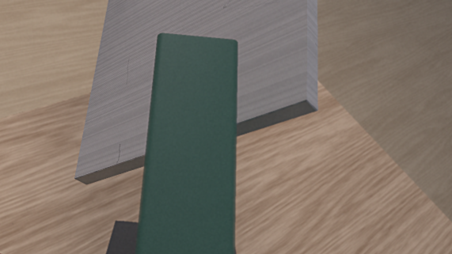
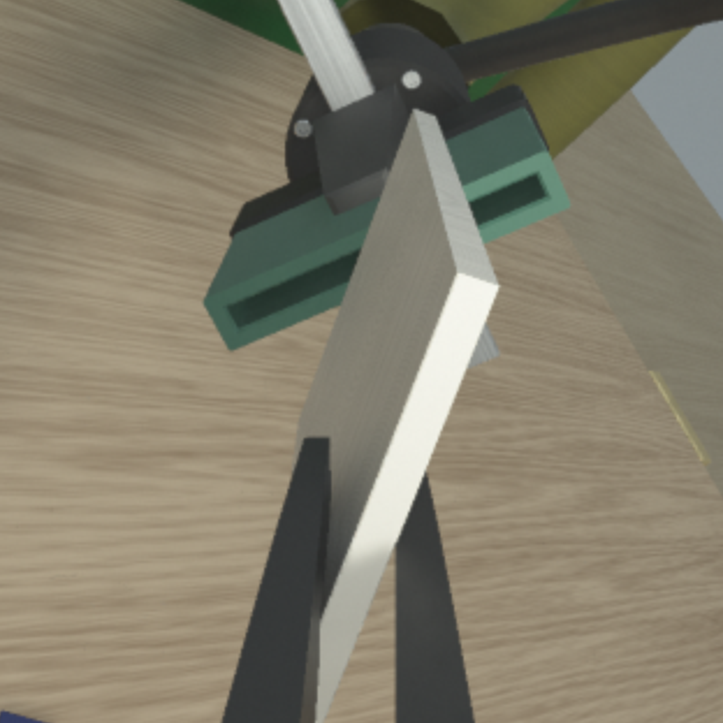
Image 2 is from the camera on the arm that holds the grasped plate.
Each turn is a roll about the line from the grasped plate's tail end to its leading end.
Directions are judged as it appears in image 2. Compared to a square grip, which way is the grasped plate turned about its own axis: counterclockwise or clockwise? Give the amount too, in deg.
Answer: 20° clockwise
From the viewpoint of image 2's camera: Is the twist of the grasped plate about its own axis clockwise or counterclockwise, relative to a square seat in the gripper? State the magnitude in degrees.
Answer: 20° clockwise
